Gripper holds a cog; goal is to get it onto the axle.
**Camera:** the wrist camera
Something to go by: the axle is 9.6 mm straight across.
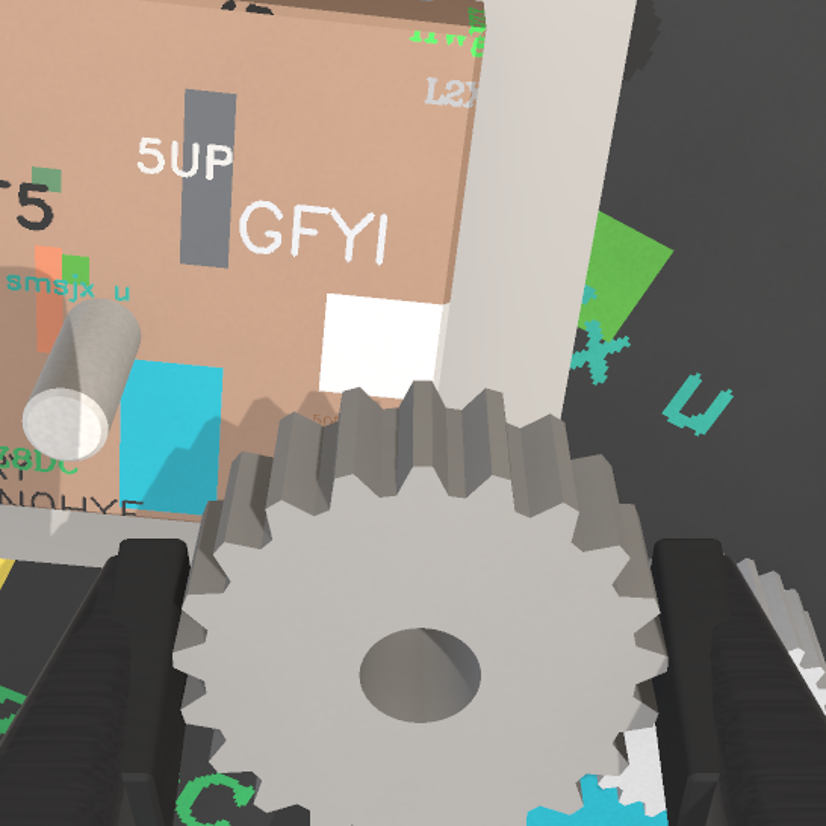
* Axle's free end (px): (64, 428)
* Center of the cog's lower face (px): (420, 578)
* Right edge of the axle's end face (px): (100, 435)
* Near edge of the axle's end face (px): (68, 397)
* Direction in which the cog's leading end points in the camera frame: [0.00, -0.50, 0.87]
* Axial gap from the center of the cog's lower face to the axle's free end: 18.1 mm
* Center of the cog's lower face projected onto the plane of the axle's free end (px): (421, 481)
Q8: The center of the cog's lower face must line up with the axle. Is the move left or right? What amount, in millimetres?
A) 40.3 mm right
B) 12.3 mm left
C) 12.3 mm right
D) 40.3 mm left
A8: D
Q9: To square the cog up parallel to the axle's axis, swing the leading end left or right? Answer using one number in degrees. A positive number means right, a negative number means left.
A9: 0
